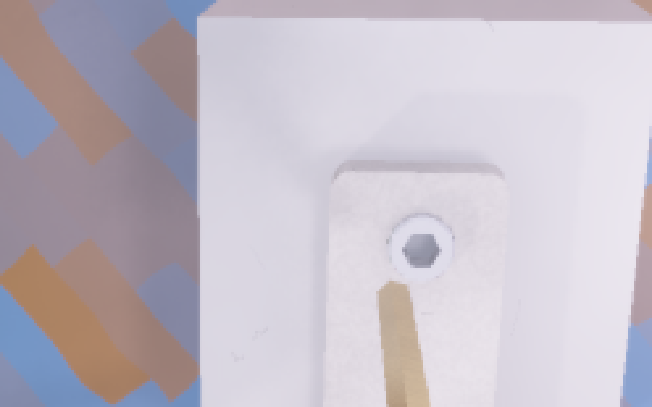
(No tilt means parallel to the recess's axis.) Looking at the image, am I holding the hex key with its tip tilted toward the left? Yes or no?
Yes
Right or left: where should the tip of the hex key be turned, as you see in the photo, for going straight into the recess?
right
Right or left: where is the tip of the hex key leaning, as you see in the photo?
left
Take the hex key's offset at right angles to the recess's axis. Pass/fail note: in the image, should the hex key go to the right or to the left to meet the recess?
To the right
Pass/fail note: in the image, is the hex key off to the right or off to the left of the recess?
Off to the left
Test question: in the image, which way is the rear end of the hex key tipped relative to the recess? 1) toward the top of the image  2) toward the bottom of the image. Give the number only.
1
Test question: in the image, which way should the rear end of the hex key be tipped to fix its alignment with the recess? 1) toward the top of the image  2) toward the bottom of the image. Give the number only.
2
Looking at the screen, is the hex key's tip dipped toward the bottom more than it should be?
Yes
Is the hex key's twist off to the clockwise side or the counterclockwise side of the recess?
clockwise
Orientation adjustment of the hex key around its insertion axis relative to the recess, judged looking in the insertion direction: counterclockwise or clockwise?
counterclockwise
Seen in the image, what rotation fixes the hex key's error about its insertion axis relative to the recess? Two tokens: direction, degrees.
anticlockwise 14.9
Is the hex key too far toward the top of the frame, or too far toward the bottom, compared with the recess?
Too far toward the bottom
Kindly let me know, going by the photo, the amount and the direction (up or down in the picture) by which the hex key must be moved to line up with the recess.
Up, 1 mm
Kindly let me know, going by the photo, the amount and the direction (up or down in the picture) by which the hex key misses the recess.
Down, 1 mm
